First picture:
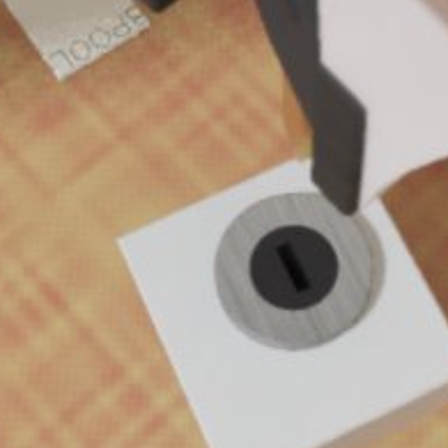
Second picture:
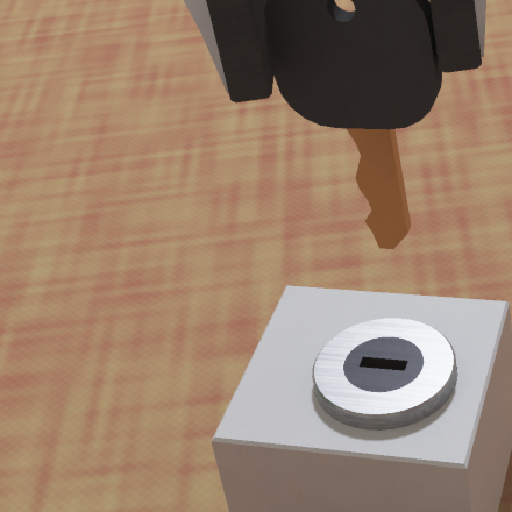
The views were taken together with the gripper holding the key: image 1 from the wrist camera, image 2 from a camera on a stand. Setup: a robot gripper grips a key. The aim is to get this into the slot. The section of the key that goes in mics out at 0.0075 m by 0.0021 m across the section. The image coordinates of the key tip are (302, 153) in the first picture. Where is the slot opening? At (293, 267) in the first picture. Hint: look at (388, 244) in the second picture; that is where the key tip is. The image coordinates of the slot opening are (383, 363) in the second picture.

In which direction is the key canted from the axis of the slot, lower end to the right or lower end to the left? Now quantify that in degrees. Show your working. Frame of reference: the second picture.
Lower end at (388, 244)
30 mm back along its center line: (356, 70)
If it were straight, that would be at (364, 71)
The difference has a component of 7.7 px to the left
At about 7.25 px/mm, that's 7.7 / 7.25 = 1.1 mm
Its upper end leans asin(1.1 / 30) = 2° that way, so its lower end points to the right
=> 2° right

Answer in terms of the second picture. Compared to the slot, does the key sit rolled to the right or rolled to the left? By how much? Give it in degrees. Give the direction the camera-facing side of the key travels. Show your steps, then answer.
Across its lower end, its midline runs from (381, 244) to (395, 245)
Matched to the slot, that would run from (381, 244) to (395, 244)
So it's rolled about 2° to the left
=> 2° left

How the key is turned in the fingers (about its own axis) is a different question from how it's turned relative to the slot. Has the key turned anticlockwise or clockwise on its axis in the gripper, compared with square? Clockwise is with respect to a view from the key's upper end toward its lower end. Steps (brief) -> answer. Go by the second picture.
Across its lower end, its midline runs from (381, 244) to (395, 245)
Square in the fingers, that would run from (381, 245) to (395, 243)
So it's rolled about 18° clockwise
=> clockwise

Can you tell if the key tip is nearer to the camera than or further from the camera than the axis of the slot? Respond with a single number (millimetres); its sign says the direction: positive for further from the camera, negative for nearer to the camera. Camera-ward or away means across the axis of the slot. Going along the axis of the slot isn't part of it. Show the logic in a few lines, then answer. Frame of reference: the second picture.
The second picture: lower end at (388, 244), slot at (383, 363)
The first picture: lower end at (302, 153), slot at (293, 267)
Let g be the gap along the axis, d the offset away from the second picture's camera, and s the offset to the right in the second picture
s ≈ 3.5 mm
In the second picture it looks 17.4 mm out along the axis: 0.75 g + 0.67 d - 0.01 s = 17.4
In the first picture it looks 14.4 mm out along the axis: 0.29 g - 0.64 d + 0.71 s = 14.4
Solving: g = 28.4 mm, d = -5.8 mm
=> -5.8
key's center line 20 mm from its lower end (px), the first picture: (303, 87)
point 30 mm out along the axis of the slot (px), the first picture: (289, 196)
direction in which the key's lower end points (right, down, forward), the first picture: [0.00, 0.32, 0.95]
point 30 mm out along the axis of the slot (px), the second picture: (361, 217)
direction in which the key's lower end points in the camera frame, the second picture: [0.15, 0.84, 0.52]
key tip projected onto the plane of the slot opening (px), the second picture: (407, 384)
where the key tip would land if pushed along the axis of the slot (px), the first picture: (304, 226)

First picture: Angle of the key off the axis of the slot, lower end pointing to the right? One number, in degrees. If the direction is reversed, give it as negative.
-1

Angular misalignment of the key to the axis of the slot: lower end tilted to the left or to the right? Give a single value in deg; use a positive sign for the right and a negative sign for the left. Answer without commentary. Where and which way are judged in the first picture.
-1

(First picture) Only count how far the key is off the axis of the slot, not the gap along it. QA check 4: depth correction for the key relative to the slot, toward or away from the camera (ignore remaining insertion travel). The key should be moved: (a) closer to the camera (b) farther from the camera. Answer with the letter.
a

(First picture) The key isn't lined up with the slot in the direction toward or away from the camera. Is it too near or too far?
Too far
